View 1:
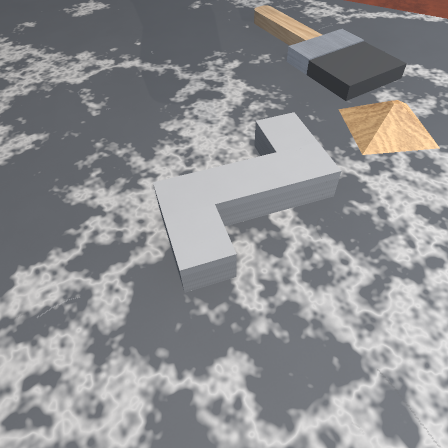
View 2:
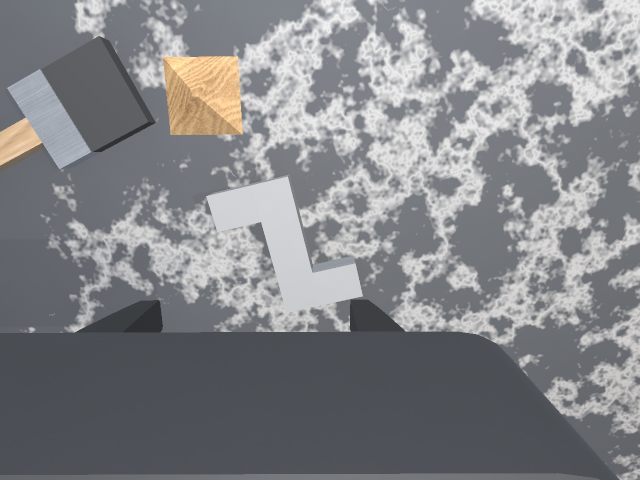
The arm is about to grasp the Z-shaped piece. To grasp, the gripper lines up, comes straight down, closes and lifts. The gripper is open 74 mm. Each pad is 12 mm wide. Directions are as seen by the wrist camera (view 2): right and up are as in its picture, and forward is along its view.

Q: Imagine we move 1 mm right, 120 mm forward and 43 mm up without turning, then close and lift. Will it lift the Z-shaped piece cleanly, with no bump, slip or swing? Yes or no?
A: No
